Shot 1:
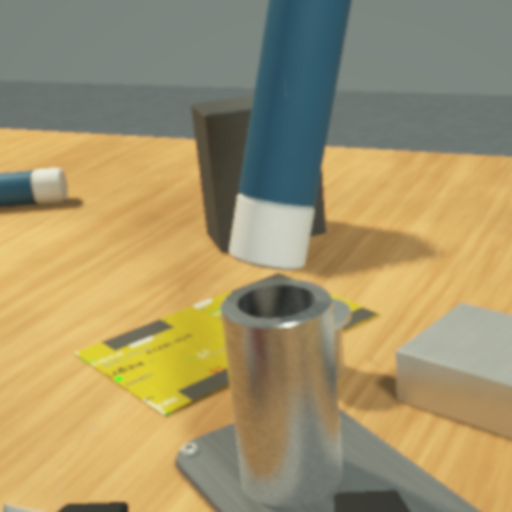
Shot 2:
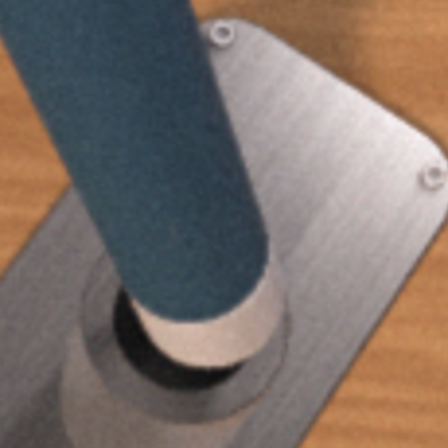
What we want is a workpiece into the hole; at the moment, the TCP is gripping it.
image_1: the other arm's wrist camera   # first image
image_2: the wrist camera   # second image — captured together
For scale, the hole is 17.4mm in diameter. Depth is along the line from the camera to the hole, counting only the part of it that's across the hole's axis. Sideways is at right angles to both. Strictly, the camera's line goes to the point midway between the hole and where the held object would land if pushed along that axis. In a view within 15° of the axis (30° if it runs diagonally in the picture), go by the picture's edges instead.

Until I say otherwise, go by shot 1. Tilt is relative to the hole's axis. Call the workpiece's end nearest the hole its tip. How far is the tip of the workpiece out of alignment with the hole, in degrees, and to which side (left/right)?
14.6 degrees, left
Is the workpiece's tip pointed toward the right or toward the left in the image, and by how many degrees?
Toward the left, 14.6°
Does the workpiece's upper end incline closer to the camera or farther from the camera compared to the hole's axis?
Farther
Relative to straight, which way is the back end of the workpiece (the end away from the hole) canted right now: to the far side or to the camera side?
Far side
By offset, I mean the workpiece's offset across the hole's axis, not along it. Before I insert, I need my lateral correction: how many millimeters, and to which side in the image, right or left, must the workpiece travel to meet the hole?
1 mm, right
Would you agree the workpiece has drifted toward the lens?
Yes
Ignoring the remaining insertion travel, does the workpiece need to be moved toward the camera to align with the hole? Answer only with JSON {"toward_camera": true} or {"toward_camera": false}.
{"toward_camera": false}
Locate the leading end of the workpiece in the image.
[266, 261]
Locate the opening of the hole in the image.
[276, 300]
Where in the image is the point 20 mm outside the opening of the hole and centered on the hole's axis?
[268, 216]
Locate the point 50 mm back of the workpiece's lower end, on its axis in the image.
[306, 23]
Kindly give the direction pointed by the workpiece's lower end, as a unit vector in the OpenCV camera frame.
[-0.18, 0.96, 0.23]
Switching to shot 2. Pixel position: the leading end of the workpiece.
[213, 301]
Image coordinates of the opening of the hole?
[185, 318]
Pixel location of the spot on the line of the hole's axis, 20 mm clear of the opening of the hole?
[205, 275]
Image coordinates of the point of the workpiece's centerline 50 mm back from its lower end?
[128, 95]
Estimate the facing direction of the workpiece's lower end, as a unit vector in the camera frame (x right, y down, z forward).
[0.22, 0.48, 0.85]
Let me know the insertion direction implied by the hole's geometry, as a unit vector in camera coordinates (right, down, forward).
[-0.06, 0.35, 0.93]
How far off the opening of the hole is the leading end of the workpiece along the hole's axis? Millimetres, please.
10 mm
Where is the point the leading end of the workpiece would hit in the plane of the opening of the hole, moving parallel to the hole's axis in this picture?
[203, 322]
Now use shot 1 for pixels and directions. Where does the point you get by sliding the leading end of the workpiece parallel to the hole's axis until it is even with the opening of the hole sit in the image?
[270, 304]
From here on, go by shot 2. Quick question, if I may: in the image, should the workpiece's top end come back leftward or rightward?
It should come back 18.0° rightward.
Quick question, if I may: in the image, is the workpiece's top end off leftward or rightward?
It is off 18.0° leftward.
